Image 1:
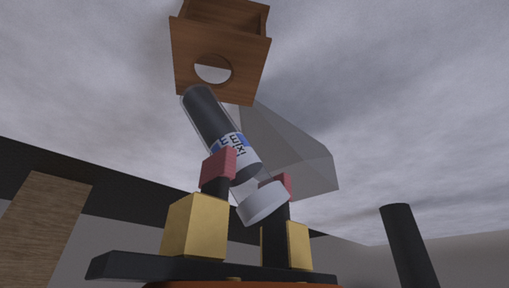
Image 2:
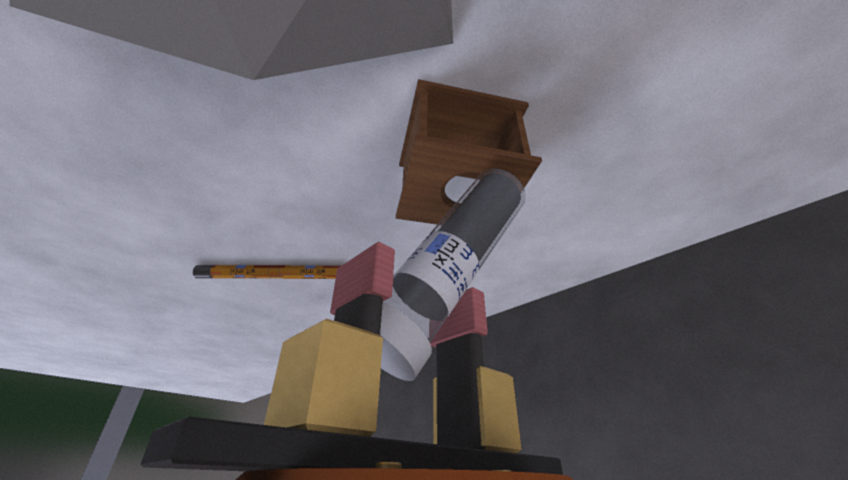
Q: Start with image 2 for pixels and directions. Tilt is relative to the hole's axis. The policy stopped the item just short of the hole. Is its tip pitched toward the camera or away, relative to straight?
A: Its tip is pitched away from the camera.
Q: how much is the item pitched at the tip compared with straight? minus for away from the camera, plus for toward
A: -14°
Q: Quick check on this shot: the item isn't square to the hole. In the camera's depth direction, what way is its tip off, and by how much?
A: Away from the camera, 14°
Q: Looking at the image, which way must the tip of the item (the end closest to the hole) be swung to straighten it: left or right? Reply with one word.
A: left
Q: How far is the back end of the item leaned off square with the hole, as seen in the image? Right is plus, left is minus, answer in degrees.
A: -30°
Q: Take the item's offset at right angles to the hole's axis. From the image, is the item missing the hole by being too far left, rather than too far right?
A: No
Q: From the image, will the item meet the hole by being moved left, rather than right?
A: Yes
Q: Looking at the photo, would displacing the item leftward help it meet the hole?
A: Yes
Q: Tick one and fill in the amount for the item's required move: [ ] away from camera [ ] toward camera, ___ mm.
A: Away from camera, 9 mm
